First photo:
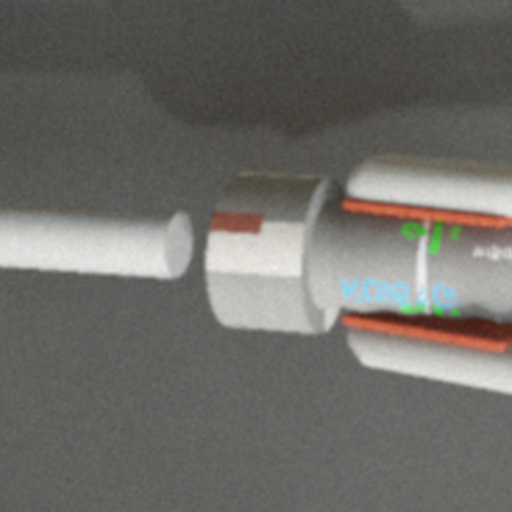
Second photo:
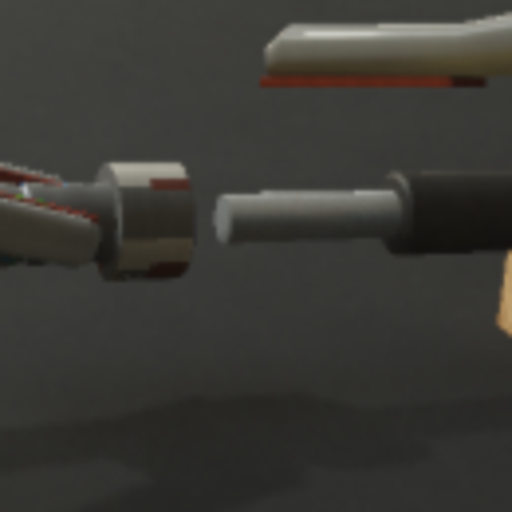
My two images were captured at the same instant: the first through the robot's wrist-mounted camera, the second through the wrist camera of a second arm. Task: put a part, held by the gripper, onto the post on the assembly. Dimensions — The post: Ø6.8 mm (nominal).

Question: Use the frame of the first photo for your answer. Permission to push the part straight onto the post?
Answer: Yes. It's lined up and straight, so push it straight on.
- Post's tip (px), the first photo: (179, 244)
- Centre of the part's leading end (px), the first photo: (235, 248)
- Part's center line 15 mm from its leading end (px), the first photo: (373, 256)
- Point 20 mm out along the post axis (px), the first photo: (358, 256)
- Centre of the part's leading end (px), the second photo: (178, 220)
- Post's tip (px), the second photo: (223, 219)
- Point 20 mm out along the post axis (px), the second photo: (80, 223)
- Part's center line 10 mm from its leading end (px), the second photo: (106, 222)
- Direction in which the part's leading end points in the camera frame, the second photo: [0.91, 0.01, 0.41]
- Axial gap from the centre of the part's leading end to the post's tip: 6.5 mm
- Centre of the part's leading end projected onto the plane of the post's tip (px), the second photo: (223, 219)
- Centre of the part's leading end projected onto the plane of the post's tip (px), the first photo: (179, 244)
